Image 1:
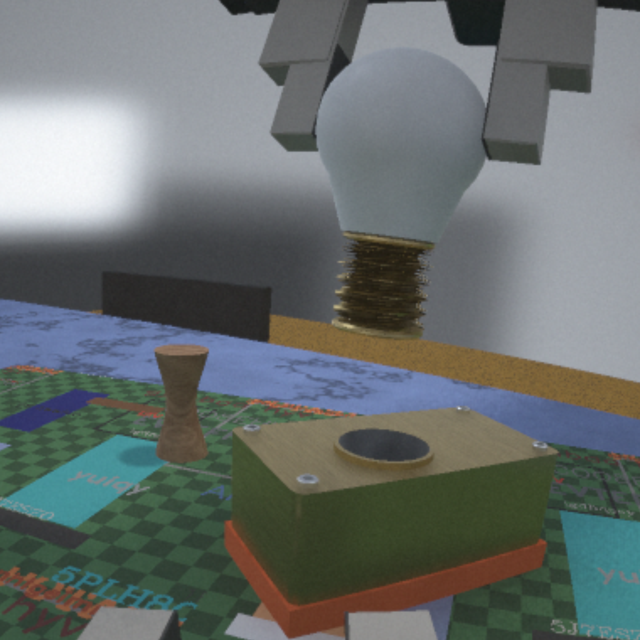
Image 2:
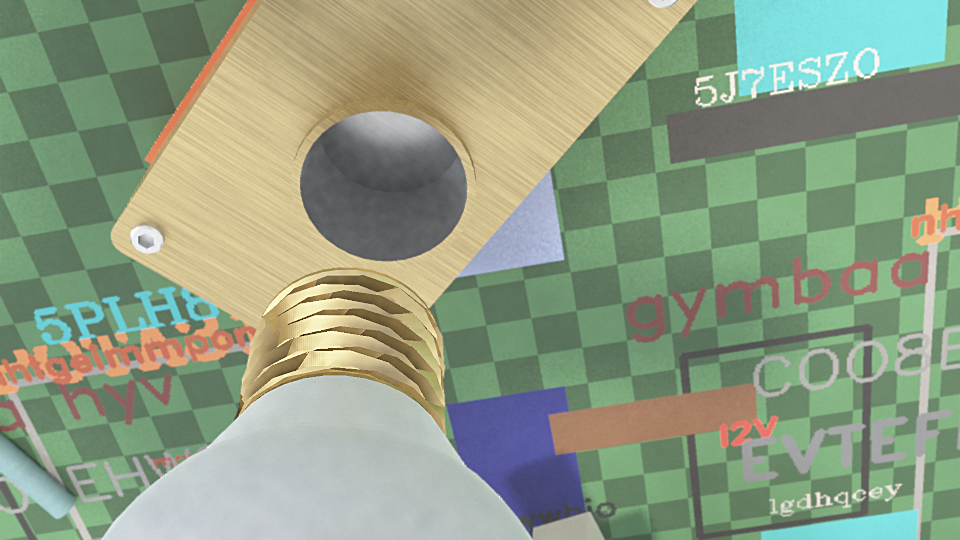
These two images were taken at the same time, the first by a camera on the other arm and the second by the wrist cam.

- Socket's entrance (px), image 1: (384, 444)
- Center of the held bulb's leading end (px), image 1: (376, 331)
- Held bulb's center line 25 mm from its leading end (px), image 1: (389, 239)
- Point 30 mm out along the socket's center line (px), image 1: (394, 344)
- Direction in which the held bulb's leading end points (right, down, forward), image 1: [-0.12, 0.95, 0.30]
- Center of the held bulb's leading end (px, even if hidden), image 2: (349, 344)
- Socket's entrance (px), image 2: (383, 189)
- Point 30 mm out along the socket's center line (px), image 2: (371, 287)
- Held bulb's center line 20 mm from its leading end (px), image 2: (340, 435)
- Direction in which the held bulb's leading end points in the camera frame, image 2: [-0.06, -0.49, 0.87]
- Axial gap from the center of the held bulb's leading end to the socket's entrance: 34.1 mm
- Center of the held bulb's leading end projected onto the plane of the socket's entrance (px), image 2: (366, 225)
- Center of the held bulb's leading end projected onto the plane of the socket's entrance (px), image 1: (366, 448)
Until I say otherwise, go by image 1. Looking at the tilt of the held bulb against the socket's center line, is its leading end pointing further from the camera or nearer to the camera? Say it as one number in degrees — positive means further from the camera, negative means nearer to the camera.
-1.0
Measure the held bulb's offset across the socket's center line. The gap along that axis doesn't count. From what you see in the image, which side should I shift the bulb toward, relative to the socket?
The right
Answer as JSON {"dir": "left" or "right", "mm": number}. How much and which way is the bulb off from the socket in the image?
{"dir": "left", "mm": 5.2}
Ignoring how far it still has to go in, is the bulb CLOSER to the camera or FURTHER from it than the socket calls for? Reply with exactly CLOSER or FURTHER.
CLOSER
